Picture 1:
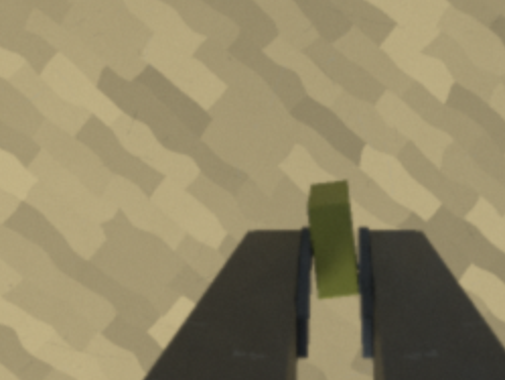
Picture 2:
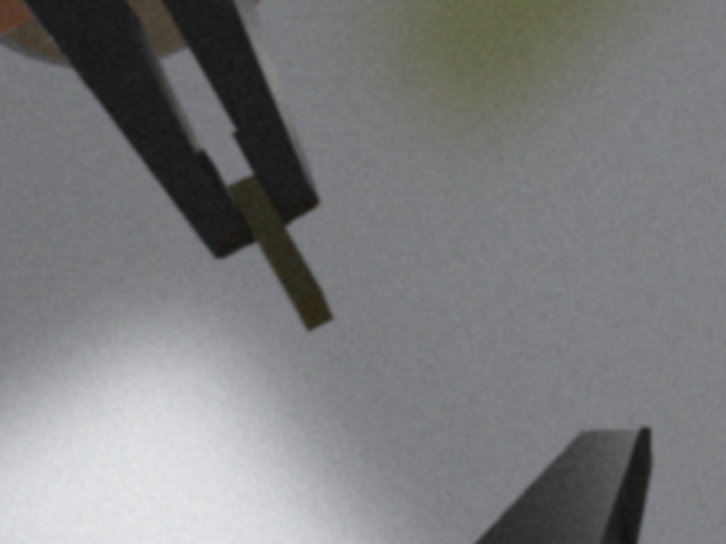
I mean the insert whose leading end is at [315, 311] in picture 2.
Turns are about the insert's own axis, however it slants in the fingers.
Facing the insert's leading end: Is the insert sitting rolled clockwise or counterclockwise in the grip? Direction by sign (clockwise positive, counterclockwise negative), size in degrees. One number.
7
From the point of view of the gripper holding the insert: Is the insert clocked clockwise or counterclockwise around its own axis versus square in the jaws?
counterclockwise
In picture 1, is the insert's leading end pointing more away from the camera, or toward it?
away
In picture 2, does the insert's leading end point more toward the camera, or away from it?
toward
